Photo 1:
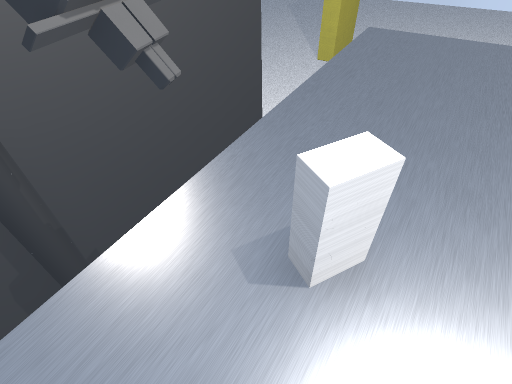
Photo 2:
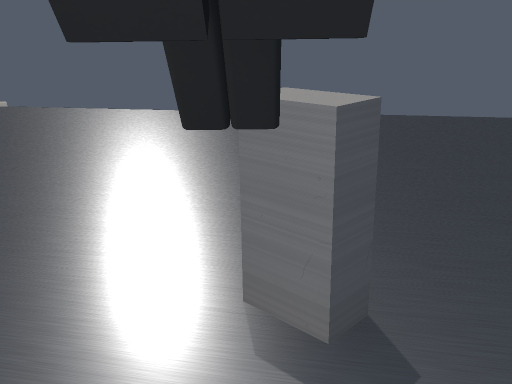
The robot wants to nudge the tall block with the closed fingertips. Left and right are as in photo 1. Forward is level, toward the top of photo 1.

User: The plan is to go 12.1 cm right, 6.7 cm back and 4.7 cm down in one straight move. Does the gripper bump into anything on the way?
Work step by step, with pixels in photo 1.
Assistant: Path of the gripper's tip: (172, 82) to (333, 180)
Height above the table: 13.3 cm to 8.6 cm
After 12.5 cm, a finger hits the tall block at (312, 167).
Answer: Yes
